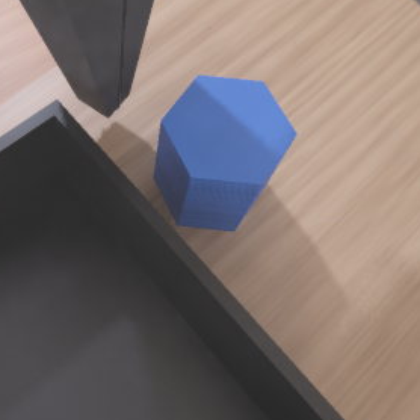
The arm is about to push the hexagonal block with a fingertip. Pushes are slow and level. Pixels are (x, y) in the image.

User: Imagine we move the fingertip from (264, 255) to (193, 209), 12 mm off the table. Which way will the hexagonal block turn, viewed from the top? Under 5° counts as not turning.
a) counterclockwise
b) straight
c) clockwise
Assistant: c

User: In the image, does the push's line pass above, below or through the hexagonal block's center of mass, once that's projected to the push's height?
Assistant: Below it

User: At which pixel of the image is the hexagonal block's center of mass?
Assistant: (217, 158)

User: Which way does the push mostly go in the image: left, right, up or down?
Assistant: left
